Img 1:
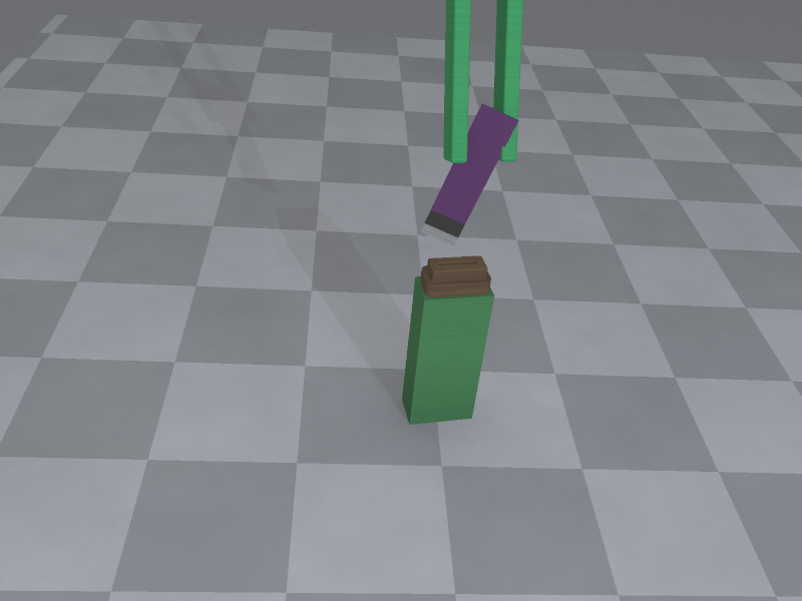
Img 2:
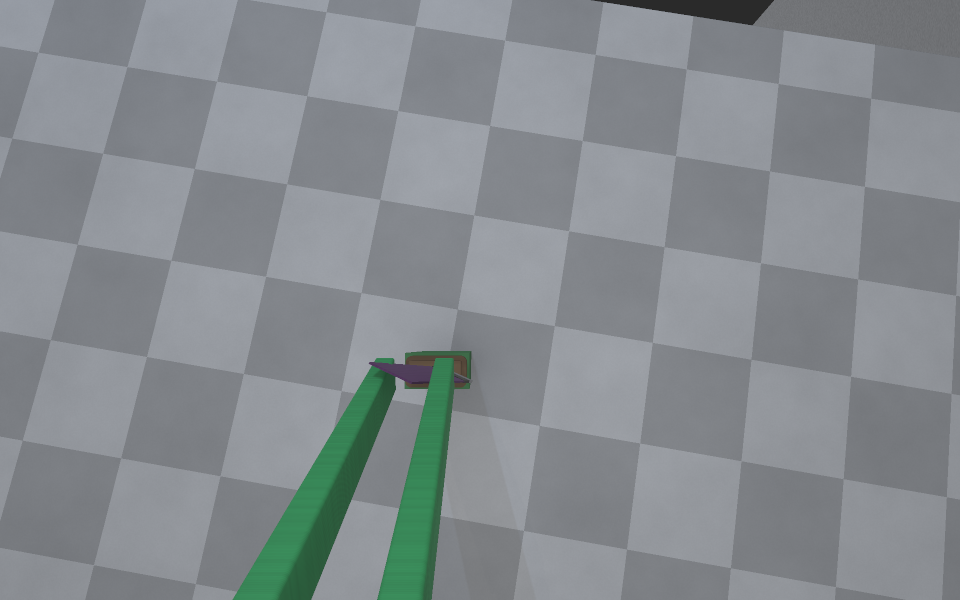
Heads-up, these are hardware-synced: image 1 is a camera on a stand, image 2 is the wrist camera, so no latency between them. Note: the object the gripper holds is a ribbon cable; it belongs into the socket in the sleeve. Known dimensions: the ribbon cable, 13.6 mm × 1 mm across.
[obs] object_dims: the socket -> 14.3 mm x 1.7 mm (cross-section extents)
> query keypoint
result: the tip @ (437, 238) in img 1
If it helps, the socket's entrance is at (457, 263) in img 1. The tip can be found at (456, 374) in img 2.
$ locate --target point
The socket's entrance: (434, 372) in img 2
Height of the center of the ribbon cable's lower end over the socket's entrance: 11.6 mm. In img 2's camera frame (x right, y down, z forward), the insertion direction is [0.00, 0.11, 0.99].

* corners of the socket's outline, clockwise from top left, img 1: (439, 262), (475, 260), (476, 263), (440, 265)
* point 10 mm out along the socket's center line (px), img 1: (461, 241)
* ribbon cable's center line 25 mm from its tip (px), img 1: (464, 183)
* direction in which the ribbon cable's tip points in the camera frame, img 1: [-0.37, 0.74, 0.57]
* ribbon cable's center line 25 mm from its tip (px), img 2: (431, 373)
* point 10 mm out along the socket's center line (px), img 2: (432, 373)
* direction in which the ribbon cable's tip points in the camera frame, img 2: [0.28, 0.18, 0.94]
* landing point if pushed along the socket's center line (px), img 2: (457, 372)
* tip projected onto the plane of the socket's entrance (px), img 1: (434, 264)
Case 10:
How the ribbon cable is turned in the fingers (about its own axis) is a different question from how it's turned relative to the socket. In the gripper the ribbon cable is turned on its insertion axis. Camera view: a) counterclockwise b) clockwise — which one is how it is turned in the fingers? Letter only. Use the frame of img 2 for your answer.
b
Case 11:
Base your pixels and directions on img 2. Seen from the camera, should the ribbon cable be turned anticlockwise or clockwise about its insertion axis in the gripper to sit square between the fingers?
Anticlockwise
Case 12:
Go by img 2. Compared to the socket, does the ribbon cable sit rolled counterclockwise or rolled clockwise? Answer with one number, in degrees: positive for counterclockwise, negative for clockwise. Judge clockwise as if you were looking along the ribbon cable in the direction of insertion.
-22
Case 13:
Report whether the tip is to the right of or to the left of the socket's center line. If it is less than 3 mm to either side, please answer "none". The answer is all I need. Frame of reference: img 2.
right
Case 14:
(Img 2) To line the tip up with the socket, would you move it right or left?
left
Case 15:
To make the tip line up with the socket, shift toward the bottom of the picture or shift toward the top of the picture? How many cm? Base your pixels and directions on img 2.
0.01 cm up
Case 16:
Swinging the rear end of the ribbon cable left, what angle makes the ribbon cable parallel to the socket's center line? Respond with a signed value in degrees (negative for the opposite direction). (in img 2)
-16
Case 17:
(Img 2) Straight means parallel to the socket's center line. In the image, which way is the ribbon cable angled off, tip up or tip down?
Tip down
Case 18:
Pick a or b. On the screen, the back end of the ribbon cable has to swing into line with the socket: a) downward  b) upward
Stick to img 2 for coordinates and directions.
a
